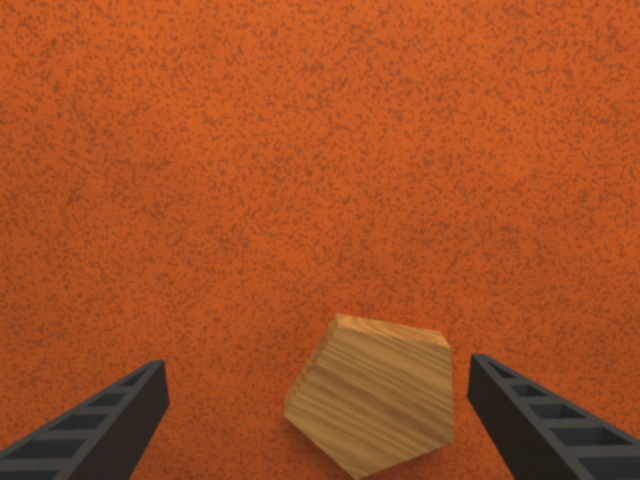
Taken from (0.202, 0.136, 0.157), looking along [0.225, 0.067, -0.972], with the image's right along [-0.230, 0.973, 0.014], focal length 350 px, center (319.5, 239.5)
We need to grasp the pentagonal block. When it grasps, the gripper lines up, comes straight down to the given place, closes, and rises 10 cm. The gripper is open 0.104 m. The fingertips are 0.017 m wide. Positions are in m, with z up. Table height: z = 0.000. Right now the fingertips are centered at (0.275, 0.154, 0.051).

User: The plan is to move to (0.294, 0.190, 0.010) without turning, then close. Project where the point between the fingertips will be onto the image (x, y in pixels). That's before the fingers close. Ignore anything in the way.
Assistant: (381, 375)

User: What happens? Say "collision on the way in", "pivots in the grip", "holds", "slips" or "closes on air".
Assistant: holds

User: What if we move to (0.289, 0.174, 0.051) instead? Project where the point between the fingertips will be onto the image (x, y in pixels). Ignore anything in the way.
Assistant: (363, 425)

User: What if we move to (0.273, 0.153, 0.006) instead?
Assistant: (315, 315)

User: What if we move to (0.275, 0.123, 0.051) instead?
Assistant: (228, 361)

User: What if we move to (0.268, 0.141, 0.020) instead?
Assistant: (291, 312)
